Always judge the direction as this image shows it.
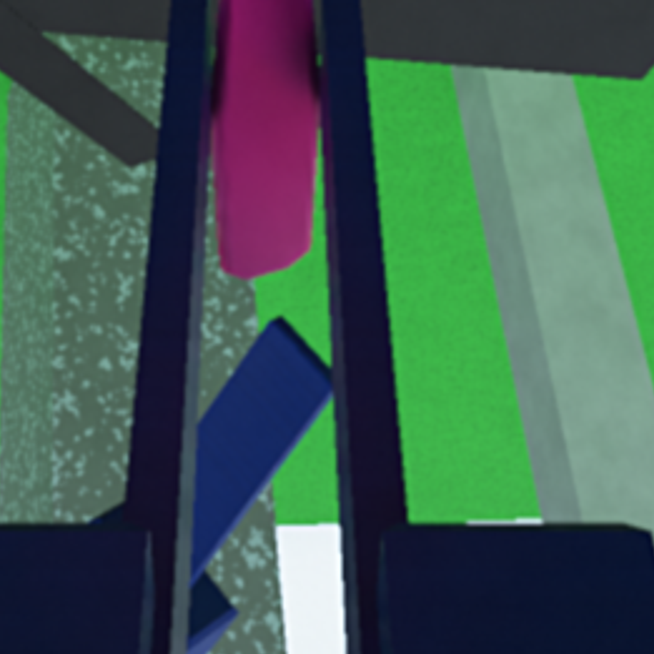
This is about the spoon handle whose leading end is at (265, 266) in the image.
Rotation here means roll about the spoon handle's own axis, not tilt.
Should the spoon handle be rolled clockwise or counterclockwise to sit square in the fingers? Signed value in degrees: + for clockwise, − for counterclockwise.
17
